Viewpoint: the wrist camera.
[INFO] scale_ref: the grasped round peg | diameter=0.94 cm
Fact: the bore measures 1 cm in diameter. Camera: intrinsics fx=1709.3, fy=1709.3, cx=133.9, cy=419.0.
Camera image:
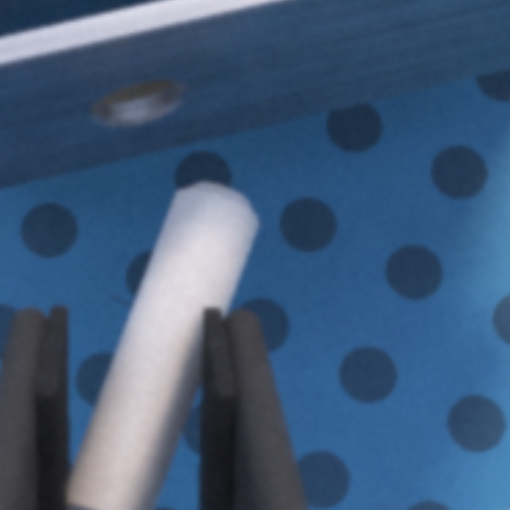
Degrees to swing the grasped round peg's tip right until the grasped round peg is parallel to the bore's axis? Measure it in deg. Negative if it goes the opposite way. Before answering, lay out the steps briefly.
Tip at [222, 196]
30 mm back along its center line: [125, 455]
If it were straight, that would be at [296, 464]
The difference has a component of 162.4 px left
At about 9.69 px/mm, that's 162.4 / 9.69 = 16.8 mm
Its back end leans asin(16.8 / 30) = 34° that way, so its tip points right
=> -34
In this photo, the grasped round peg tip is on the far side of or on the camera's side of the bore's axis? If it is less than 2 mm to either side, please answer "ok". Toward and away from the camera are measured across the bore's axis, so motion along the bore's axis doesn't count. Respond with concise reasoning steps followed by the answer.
Tip at [222, 196], bore at [139, 104]
Gap along the axis ≈ 11.3 mm
Pushed straight in, it lands at [195, 99]
Its miss has a component of 11.2 px away from the camera
Scale that way ≈ 3.41 px/mm
Offset = 11.2 / 3.41 = 3.3 mm
=> Far side
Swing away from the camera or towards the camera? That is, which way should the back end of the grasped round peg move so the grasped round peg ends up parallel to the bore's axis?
Away
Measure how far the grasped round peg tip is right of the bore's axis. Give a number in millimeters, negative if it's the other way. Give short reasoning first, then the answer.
Tip at [222, 196], bore at [139, 104]
Gap along the axis ≈ 11.3 mm
Pushed straight in, it lands at [195, 99]
Its miss has a component of 55.1 px right
Scale that way ≈ 9.36 px/mm
Offset = 55.1 / 9.36 = 5.9 mm
=> 5.9
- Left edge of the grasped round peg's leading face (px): [195, 188]
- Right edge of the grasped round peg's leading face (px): [248, 203]
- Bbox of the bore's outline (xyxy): [94, 82, 184, 124]
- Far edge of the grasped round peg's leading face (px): [223, 206]
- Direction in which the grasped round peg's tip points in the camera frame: [0.34, -0.92, 0.19]
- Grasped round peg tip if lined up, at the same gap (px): [165, 202]
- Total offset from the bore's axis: 6.8 mm
